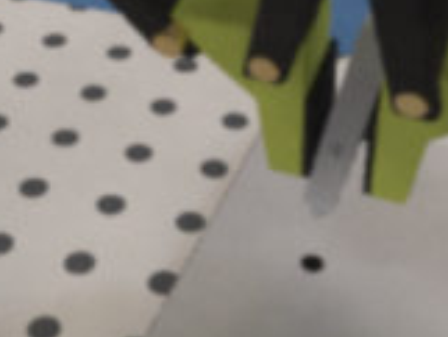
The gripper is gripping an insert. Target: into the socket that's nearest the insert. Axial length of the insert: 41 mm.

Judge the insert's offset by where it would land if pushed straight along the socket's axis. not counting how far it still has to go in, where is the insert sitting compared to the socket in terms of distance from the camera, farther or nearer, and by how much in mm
farther, 2 mm
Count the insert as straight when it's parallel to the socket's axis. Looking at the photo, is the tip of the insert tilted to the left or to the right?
To the left.
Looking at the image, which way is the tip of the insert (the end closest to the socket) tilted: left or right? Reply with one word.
left
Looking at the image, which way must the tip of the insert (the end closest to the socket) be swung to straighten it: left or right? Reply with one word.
right
